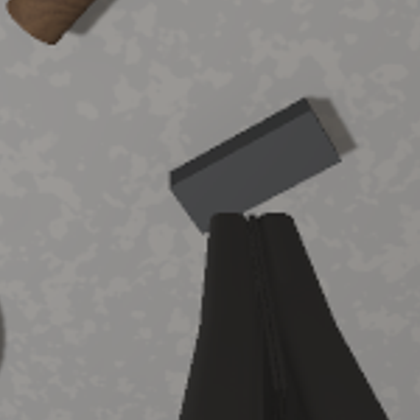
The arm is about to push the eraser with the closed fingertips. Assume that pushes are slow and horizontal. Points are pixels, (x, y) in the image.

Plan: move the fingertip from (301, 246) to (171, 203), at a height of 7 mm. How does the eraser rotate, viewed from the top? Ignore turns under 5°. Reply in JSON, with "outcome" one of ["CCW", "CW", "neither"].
{"outcome": "CW"}
